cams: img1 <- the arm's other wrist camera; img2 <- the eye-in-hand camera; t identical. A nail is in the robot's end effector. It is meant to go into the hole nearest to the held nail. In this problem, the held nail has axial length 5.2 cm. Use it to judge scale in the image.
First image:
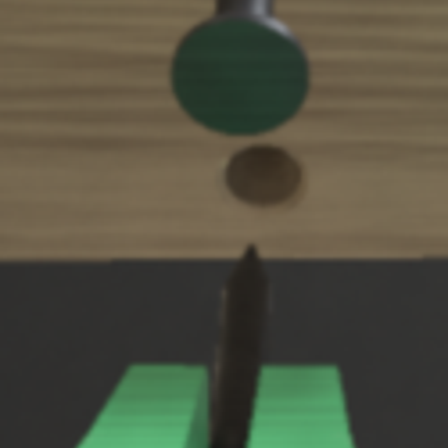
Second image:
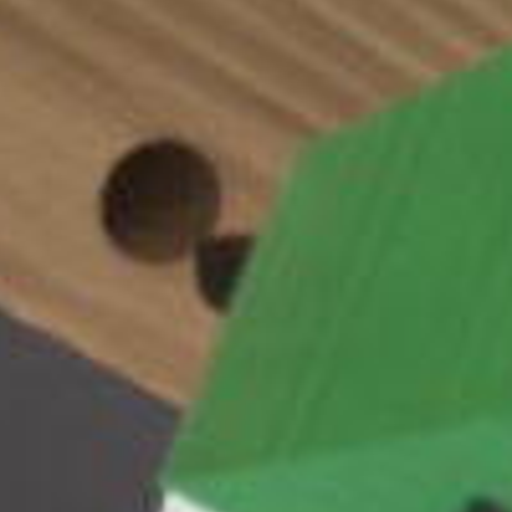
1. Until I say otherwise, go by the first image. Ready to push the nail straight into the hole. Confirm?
Yes. It's lined up and straight, so push it straight in.
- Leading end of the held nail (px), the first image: (251, 245)
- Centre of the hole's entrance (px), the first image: (262, 180)
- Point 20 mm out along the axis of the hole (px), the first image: (257, 317)
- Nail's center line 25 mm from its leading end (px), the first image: (236, 434)
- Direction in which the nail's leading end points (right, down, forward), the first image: [-0.01, -0.56, 0.83]
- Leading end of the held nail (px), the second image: (201, 245)
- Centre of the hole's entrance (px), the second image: (165, 206)
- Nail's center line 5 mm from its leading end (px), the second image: (227, 266)
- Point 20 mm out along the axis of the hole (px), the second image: (267, 301)
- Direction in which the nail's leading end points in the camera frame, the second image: [-0.29, -0.36, 0.89]
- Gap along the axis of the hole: 9.9 mm
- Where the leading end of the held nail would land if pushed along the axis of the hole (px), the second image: (154, 200)
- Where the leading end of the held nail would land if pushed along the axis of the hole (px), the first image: (254, 181)
